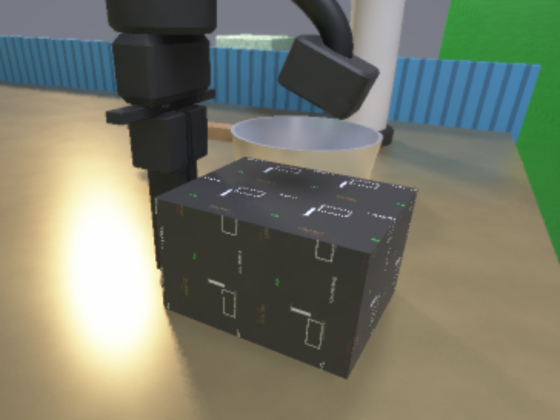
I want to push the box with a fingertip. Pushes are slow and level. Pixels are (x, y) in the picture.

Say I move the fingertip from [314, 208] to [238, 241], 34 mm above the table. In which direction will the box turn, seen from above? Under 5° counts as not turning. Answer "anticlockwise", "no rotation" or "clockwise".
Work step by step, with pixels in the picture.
In the picture, it goes mostly left.
The center of mass is at [287, 249].
The push's line passes above the center of mass.
Pushing left, above the center of mass, turns it counterclockwise.
Answer: anticlockwise
